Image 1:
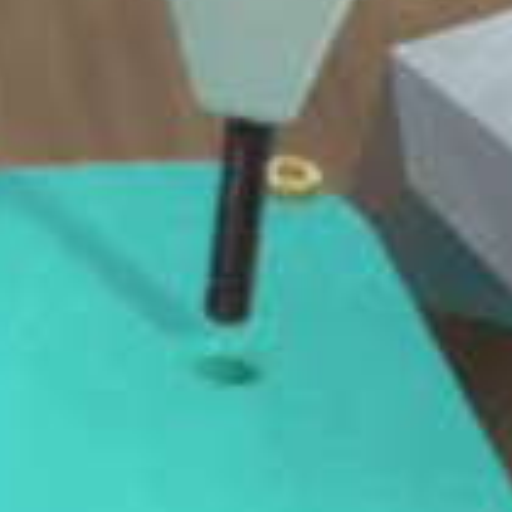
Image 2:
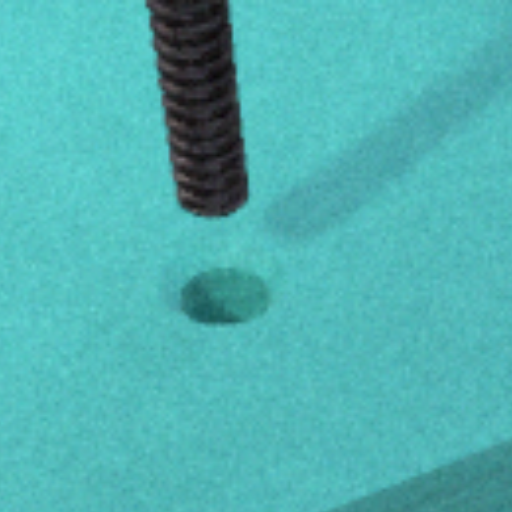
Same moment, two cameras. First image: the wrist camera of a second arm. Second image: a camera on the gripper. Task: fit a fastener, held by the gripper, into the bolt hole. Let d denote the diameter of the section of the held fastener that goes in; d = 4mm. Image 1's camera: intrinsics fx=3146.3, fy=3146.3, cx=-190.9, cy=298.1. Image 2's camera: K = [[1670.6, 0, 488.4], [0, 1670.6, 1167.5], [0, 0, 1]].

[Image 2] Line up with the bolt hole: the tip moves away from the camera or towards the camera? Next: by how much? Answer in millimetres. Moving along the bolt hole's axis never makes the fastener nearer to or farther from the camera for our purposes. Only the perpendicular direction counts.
Towards, 0.6 mm
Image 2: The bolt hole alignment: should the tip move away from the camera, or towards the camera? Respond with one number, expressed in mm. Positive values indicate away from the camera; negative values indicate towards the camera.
-0.6
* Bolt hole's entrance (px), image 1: [227, 362]
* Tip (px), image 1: [226, 314]
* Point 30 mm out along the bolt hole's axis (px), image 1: [268, 35]
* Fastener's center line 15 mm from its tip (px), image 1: [246, 153]
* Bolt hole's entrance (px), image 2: [223, 282]
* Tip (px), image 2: [212, 196]
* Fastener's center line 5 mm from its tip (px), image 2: [200, 99]
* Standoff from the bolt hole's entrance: 4.5 mm
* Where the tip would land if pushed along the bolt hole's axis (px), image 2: [222, 274]
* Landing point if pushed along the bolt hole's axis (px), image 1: [220, 360]
